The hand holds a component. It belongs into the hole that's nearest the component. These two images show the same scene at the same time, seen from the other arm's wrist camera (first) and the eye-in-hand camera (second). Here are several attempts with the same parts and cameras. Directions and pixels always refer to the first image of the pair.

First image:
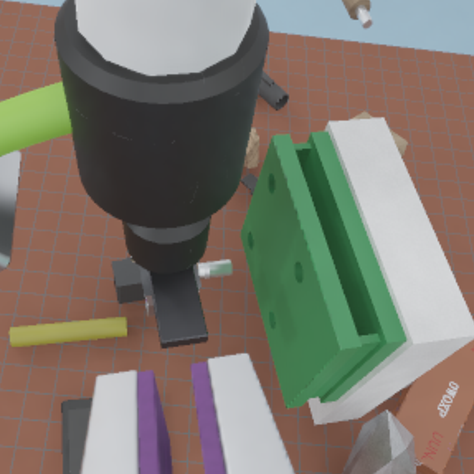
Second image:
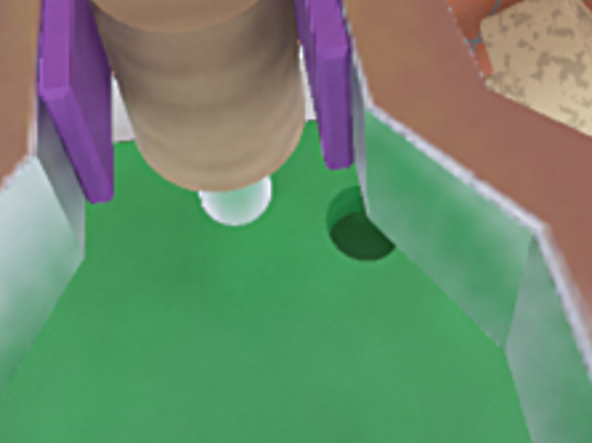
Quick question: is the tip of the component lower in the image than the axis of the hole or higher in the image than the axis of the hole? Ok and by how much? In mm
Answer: lower, 11.0 mm
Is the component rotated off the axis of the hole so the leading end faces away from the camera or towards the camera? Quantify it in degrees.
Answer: towards, 2 degrees
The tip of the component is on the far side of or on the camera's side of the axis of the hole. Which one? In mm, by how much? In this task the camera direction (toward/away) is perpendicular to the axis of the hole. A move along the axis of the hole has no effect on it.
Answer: camera's side, 7.3 mm
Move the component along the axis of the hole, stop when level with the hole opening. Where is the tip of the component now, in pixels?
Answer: [257, 264]
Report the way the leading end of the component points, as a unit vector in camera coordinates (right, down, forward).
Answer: [0.98, -0.14, 0.10]

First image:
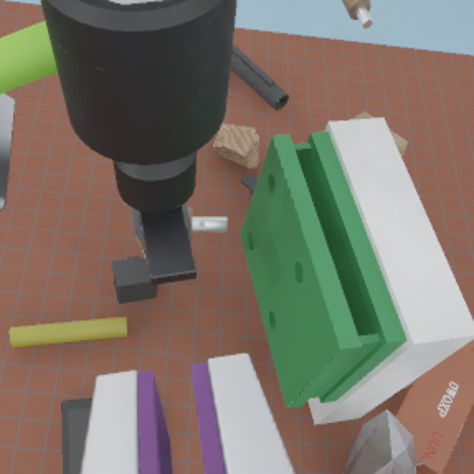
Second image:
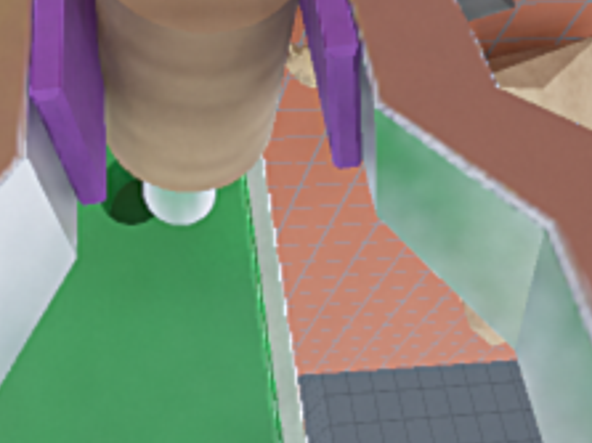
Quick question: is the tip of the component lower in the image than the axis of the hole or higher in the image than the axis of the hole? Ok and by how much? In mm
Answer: higher, 8.5 mm
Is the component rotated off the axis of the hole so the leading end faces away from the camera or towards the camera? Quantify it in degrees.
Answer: towards, 9 degrees
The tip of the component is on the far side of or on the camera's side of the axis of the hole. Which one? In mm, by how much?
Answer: camera's side, 1.2 mm
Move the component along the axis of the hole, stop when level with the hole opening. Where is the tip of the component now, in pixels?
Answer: [249, 222]
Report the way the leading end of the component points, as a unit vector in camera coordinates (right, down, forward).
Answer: [1.00, 0.01, 0.00]

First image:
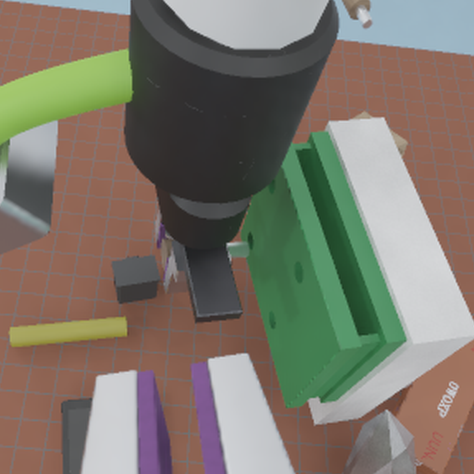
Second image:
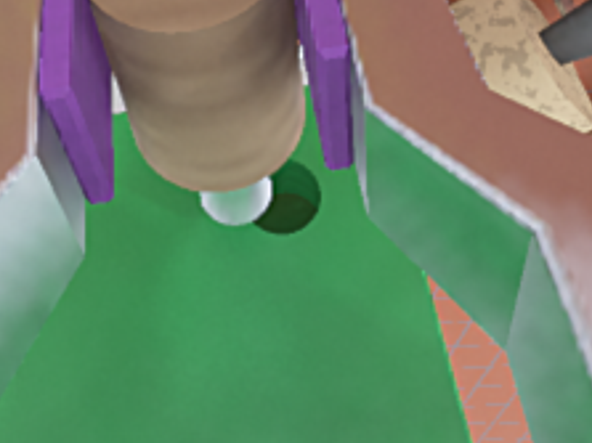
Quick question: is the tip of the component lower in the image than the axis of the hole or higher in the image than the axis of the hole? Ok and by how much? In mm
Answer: lower, 3.6 mm
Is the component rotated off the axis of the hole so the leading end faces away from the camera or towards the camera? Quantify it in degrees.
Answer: away, 2 degrees
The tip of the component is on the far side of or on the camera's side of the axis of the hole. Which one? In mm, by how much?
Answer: camera's side, 2.8 mm
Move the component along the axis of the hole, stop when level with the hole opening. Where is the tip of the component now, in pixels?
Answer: [253, 248]
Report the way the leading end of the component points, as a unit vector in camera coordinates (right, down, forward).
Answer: [0.98, -0.11, 0.18]

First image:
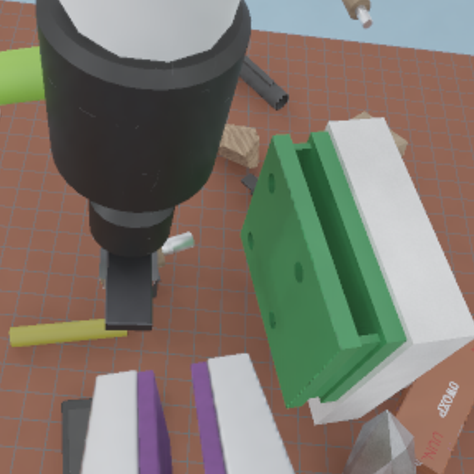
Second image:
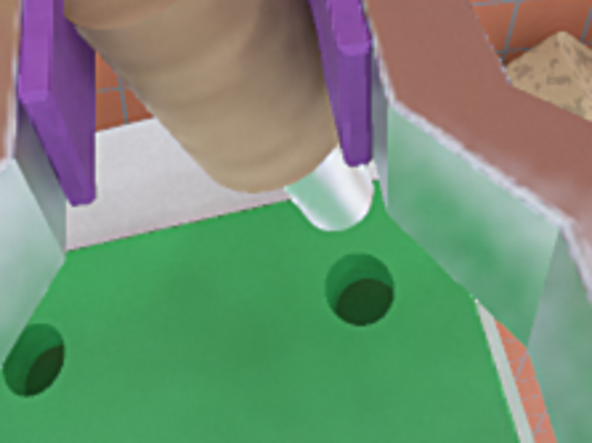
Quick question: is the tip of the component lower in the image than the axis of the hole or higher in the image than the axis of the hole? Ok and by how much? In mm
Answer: higher, 3.6 mm
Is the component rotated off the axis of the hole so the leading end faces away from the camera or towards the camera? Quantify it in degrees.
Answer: away, 3 degrees
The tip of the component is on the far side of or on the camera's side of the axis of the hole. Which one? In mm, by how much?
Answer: camera's side, 1.9 mm
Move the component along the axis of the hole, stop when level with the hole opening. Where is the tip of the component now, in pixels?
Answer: [251, 233]
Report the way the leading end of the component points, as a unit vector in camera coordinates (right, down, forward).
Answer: [0.93, -0.32, 0.16]

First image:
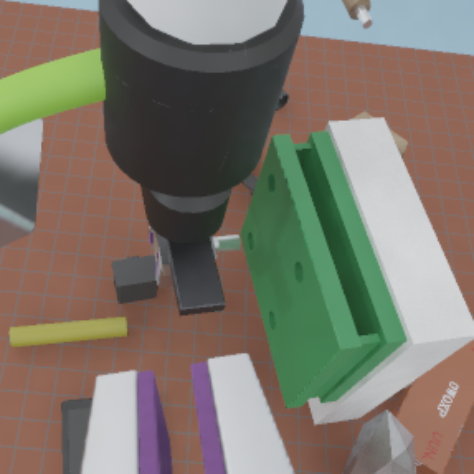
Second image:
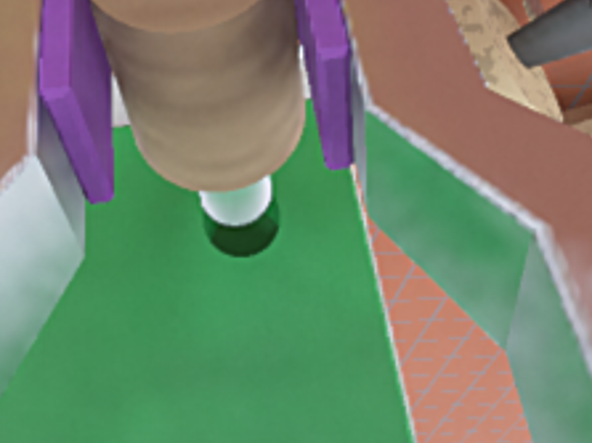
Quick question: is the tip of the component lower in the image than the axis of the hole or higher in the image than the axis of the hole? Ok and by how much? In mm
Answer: 0.0 mm
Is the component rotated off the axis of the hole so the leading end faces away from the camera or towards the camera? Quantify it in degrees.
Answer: 0 degrees
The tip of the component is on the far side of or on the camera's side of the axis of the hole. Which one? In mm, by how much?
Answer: 0.0 mm
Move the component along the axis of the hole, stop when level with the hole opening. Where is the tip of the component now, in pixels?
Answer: [250, 241]
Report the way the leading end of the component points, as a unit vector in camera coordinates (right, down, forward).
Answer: [0.98, -0.12, 0.14]

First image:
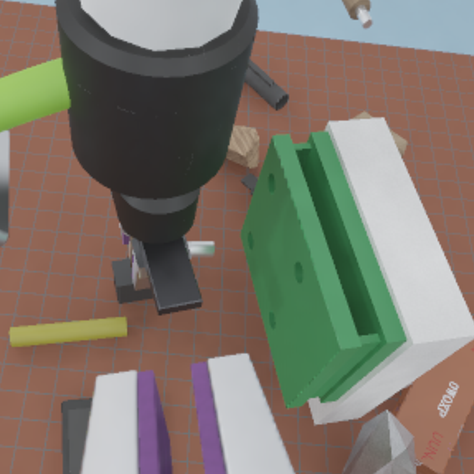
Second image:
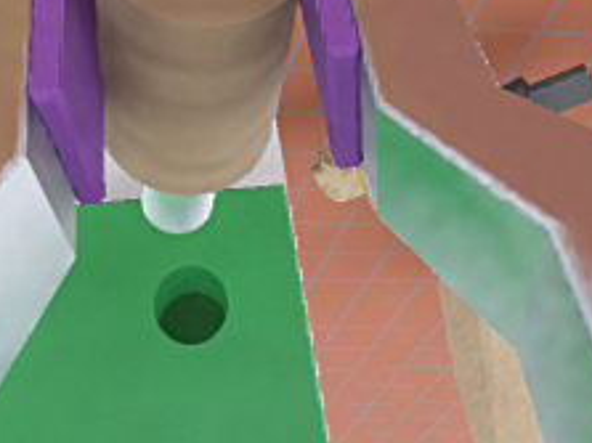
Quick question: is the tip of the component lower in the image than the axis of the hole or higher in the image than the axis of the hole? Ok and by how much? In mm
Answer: lower, 1.9 mm
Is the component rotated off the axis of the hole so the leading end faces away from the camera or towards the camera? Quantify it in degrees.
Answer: towards, 4 degrees
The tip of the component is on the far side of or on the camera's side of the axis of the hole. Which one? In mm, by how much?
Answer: far side, 2.7 mm
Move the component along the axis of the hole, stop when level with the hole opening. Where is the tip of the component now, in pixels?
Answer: [249, 245]
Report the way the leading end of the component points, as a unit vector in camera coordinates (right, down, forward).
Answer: [1.00, -0.02, 0.09]
